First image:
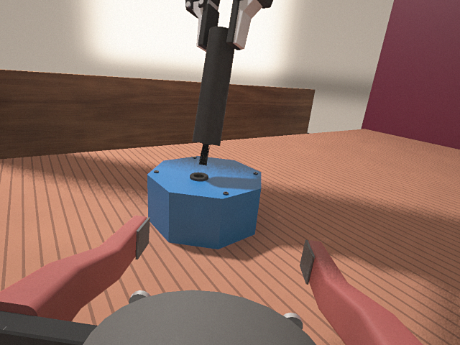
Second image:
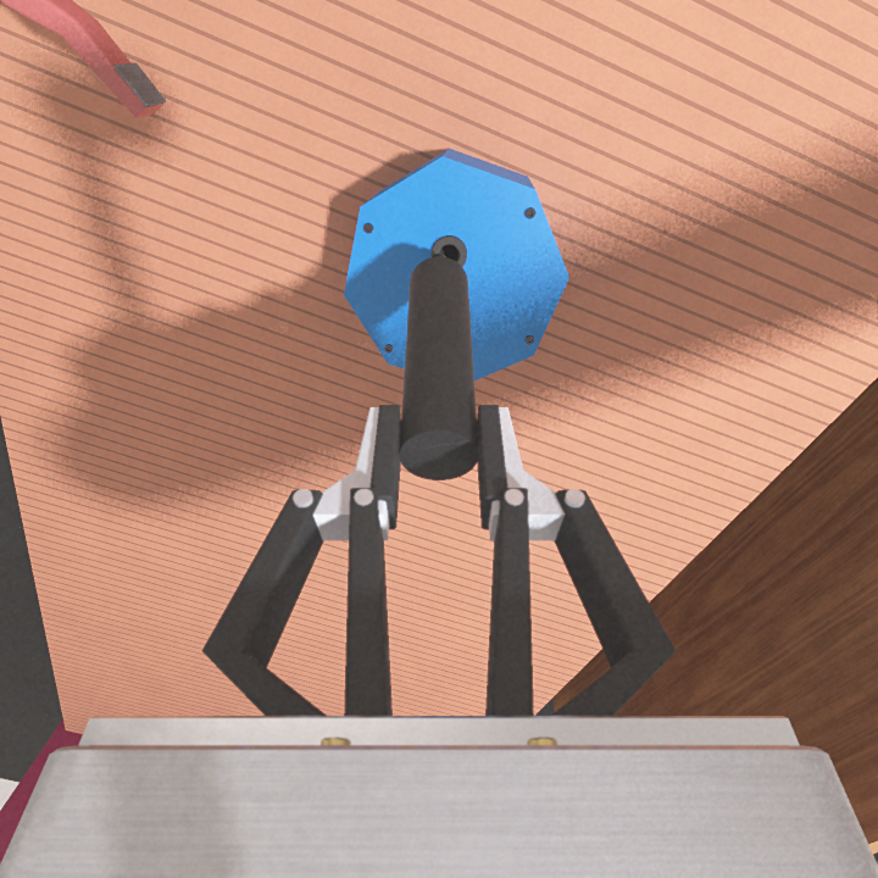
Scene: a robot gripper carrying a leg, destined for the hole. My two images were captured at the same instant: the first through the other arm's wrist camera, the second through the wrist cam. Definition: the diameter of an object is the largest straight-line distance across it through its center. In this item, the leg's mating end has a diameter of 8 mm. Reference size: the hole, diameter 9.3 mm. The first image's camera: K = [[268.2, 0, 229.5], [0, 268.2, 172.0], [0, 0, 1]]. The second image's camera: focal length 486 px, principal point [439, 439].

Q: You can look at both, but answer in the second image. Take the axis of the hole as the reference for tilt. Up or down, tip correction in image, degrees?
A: Down 14°
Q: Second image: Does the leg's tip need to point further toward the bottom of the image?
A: Yes
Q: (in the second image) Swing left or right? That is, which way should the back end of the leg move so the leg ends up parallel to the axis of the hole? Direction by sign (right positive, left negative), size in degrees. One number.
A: -4
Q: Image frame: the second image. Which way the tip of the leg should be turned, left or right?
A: It should be turned to the right.
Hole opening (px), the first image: [199, 175]
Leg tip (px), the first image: [202, 164]
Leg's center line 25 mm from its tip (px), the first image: [207, 136]
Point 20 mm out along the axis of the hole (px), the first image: [200, 153]
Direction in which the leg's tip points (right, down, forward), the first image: [-0.16, 0.98, 0.10]
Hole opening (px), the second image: [449, 255]
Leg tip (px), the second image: [439, 261]
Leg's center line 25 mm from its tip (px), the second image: [439, 292]
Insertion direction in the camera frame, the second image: [0.08, -0.57, 0.82]
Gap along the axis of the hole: 11.1 mm
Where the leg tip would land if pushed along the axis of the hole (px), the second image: [440, 254]
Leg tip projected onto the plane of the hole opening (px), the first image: [202, 176]
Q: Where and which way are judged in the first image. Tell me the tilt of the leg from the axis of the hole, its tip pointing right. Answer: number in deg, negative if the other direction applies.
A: -6
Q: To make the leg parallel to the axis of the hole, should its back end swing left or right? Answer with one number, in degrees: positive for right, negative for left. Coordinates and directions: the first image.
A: -6
